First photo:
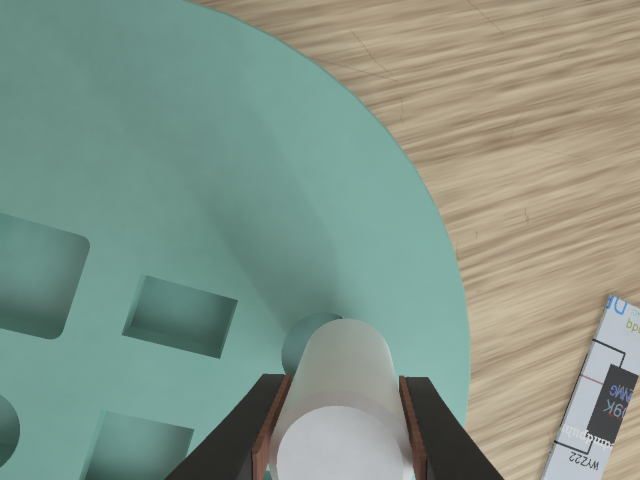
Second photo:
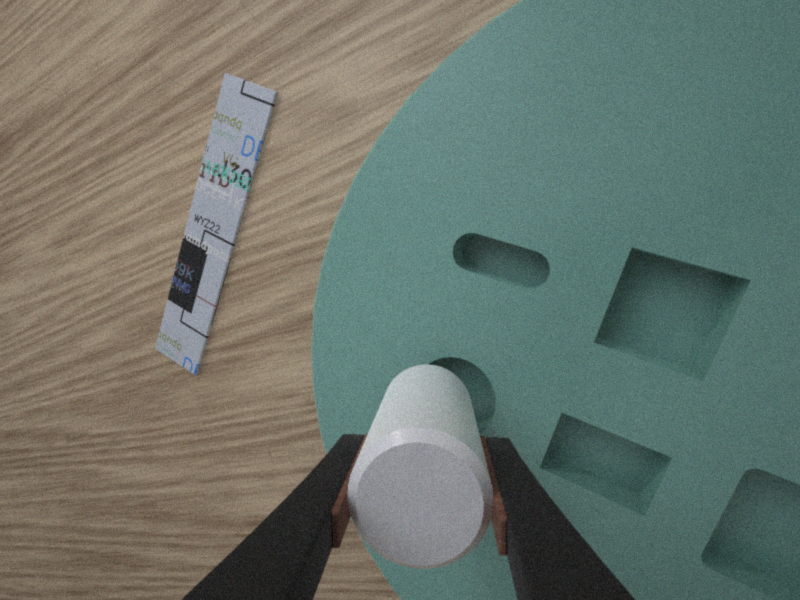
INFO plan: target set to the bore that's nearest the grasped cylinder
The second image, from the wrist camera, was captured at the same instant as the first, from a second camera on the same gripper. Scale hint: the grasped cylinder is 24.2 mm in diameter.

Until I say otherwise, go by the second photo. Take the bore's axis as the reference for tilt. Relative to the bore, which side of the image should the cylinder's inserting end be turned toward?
Right
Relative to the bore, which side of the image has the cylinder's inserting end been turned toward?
Left
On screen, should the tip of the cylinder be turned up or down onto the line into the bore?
up
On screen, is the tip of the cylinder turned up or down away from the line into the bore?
down
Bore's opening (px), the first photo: [322, 353]
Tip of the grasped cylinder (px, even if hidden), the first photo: [347, 359]
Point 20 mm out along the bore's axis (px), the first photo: [339, 376]
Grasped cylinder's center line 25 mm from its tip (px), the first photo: [344, 397]
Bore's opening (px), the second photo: [453, 398]
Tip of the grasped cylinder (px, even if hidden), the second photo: [427, 406]
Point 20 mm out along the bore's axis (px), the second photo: [432, 423]
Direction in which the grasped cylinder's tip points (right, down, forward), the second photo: [0.09, -0.07, 0.99]
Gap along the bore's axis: 8 mm
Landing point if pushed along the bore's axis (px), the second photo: [435, 397]
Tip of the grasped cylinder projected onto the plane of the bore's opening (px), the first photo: [340, 351]
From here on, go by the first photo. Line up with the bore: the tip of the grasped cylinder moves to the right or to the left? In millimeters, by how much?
5 mm left
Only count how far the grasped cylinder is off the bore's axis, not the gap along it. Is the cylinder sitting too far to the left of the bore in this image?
No
